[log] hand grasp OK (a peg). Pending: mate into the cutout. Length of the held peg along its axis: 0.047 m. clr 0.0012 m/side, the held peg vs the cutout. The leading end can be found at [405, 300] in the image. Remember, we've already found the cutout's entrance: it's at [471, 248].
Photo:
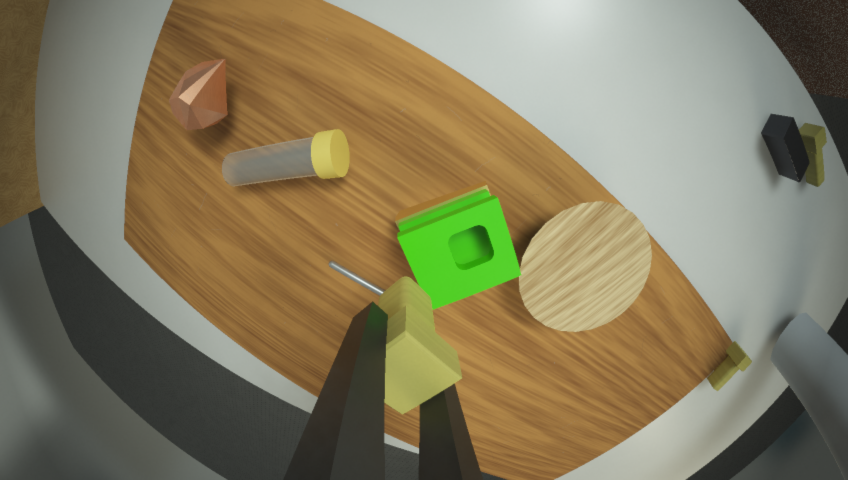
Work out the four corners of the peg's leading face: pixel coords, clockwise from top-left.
[375, 298], [406, 273], [434, 300], [404, 324]
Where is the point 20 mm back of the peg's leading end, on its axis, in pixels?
[404, 327]
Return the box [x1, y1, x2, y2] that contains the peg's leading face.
[375, 273, 434, 324]
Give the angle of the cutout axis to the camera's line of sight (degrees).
23
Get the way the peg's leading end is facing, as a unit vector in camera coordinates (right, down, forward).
[-0.02, -0.31, 0.95]
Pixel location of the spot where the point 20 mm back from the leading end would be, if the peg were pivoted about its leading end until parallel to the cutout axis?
[404, 327]
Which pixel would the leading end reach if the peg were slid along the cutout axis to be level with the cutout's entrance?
[405, 275]
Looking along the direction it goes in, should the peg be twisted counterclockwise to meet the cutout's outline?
No.
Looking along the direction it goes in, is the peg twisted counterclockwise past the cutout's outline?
Yes.
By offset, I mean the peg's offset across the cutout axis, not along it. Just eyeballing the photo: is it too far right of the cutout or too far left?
It's too far left.
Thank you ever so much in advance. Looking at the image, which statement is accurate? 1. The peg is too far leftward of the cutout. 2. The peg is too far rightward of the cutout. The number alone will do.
1
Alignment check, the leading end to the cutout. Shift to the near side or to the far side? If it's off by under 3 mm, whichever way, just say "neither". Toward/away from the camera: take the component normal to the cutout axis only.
near side
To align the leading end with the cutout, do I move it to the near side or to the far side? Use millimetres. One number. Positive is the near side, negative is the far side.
+6
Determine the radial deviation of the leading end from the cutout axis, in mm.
34
